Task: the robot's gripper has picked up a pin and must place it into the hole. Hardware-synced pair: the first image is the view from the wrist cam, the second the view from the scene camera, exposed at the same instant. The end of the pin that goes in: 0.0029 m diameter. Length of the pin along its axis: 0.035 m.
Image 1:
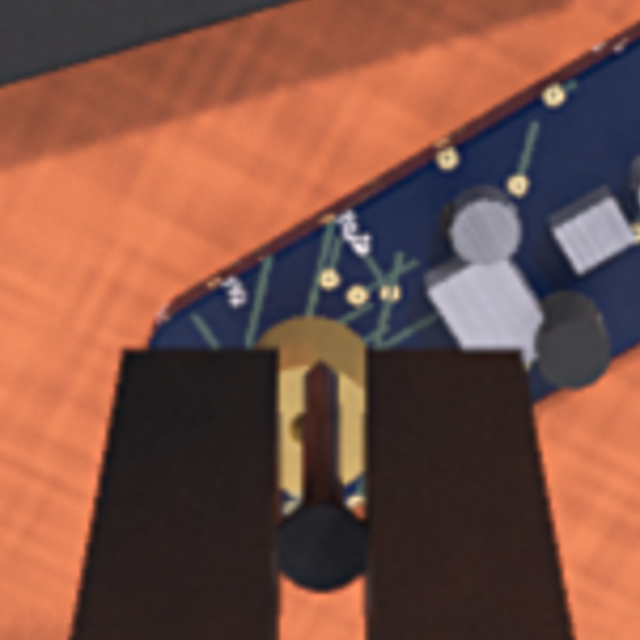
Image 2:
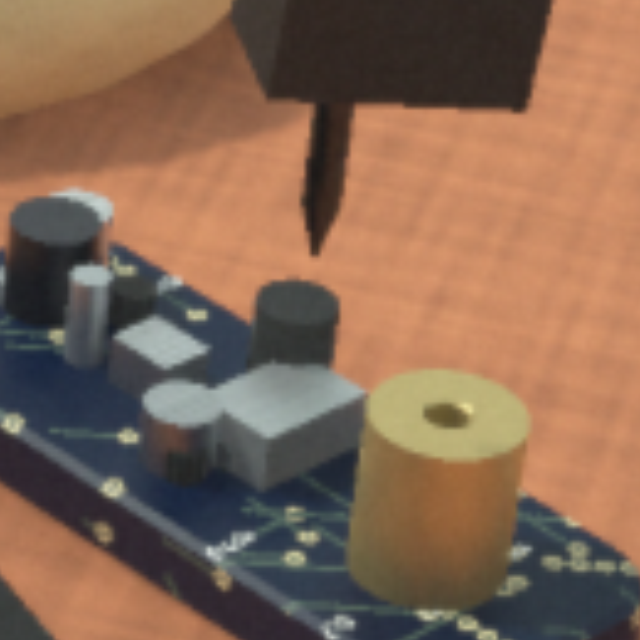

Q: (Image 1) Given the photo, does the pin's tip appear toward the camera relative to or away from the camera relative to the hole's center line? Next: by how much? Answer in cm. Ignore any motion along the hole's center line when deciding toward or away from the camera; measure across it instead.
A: 1.12 cm toward
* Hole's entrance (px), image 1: (309, 430)
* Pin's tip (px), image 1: (320, 362)
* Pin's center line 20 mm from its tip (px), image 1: (321, 459)
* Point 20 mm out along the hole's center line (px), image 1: (309, 526)
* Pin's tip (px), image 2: (314, 256)
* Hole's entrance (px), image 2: (448, 414)
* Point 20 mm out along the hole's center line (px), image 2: (483, 174)
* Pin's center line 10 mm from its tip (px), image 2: (330, 133)
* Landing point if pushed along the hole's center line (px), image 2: (293, 414)
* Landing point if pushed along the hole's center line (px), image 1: (320, 308)
